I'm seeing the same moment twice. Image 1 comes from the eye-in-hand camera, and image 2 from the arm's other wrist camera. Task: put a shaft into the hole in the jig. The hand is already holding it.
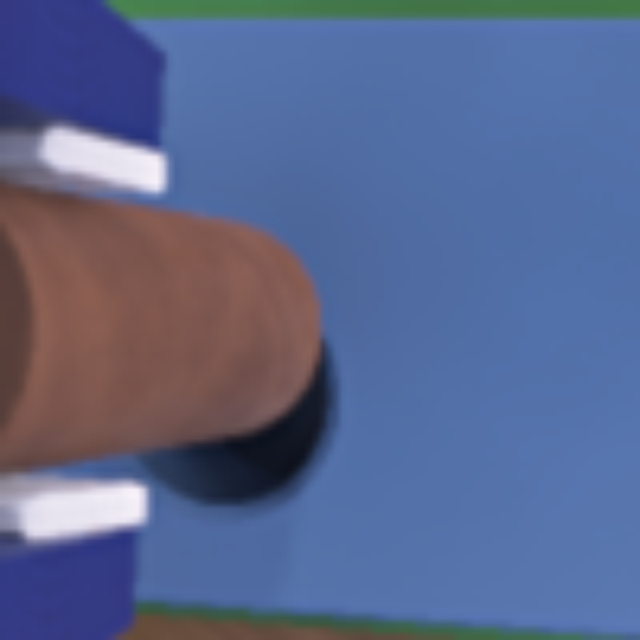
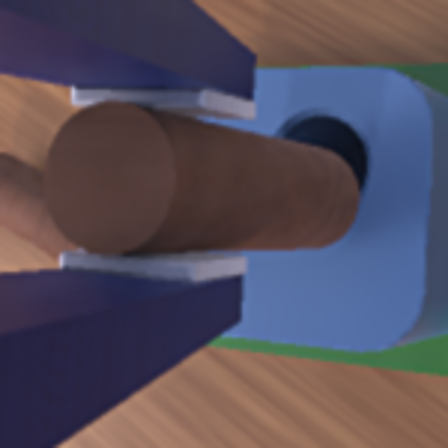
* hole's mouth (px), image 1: (219, 399)
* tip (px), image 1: (215, 328)
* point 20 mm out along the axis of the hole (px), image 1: (153, 412)
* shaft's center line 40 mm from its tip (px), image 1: (33, 328)
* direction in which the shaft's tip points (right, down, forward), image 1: [0.31, 0.00, 0.95]
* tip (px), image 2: (310, 198)
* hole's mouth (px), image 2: (316, 165)
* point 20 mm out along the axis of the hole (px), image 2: (264, 154)
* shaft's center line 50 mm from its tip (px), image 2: (161, 183)
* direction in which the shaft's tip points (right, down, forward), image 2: [0.42, 0.05, 0.90]
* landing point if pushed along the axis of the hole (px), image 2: (315, 199)
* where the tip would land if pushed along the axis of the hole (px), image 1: (221, 327)
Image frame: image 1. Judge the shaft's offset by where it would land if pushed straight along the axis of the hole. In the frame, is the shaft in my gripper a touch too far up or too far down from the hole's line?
up
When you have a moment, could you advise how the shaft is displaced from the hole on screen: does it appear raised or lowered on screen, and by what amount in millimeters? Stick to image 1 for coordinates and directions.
Raised, 5.7 mm
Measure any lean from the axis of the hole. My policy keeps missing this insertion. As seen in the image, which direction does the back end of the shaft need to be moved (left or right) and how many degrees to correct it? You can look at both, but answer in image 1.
Right, 3 degrees
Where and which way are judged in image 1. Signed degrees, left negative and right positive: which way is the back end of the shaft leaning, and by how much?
-3°
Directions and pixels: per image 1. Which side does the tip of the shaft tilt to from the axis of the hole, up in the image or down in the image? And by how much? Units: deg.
down, 1°
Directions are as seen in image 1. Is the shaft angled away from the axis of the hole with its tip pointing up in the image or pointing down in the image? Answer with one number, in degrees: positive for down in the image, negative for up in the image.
+1
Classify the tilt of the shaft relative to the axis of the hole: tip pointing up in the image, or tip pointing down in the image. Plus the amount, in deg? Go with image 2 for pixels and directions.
0°
